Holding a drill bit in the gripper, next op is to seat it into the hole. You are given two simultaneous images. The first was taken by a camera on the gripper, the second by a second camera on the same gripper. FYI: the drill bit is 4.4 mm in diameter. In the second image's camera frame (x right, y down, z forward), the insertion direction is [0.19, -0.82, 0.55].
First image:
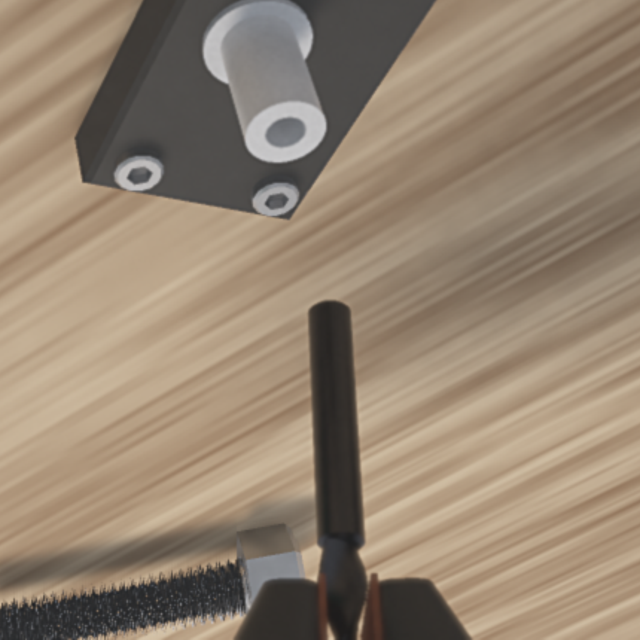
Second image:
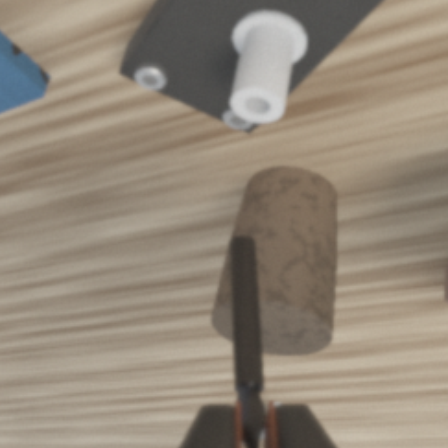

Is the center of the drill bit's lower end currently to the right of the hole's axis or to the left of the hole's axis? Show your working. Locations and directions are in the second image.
Leading end at x=241, y=240, hole at x=257, y=105
Gap along the axis ≈ 26.8 mm
Pushed straight in, it lands at x=265, y=111
Its miss has a component of 9.0 px to the right
Scale that way ≈ 5.73 px/mm
Offset = 9.0 / 5.73 = 1.6 mm
=> right

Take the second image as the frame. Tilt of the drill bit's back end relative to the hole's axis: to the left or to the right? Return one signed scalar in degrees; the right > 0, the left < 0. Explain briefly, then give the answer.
Leading end at x=241, y=240
30 mm back along its center line: x=251, y=420
If it were straight, that would be at x=209, y=421
The difference has a component of 40.7 px to the right
At about 7.19 px/mm, that's 40.7 / 7.19 = 5.7 mm
Its back end leans asin(5.7 / 30) = 11° that way, so its leading end points to the left
=> 11

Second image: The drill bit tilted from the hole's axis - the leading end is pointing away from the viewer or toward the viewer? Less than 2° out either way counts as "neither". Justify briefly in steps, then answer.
If it were straight, the drill bit would be seen about 60° from end-on
It's seen about 56° from end-on
Its back end leans 60 - 56 = 4° toward the viewer, so its leading end points away from the viewer
=> away

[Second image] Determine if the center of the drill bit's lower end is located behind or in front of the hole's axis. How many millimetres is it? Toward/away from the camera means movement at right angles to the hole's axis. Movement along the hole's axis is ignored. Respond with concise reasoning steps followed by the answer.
The second image: leading end at x=241, y=240, hole at x=257, y=105
The first image: leading end at x=329, y=309, hole at x=285, y=132
Let g be the gap along the axis, d the offset away from the second image's camera, and s the offset to the right in the second image
s ≈ 1.6 mm
In the second image it looks 21.5 mm out along the axis: 0.78 g + 0.63 d = 21.5
In the first image it looks 18.2 mm out along the axis: 0.72 g - 0.67 d - 0.2 s = 18.2
Solving: g = 26.7 mm, d = 1.1 mm
=> behind, 1.1 mm
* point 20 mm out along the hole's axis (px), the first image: x=327, y=264
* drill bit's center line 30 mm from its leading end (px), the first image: x=343, y=592
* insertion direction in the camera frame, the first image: [-0.19, -0.74, 0.65]
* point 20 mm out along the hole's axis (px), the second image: x=239, y=200
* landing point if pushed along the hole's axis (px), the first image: x=272, y=126
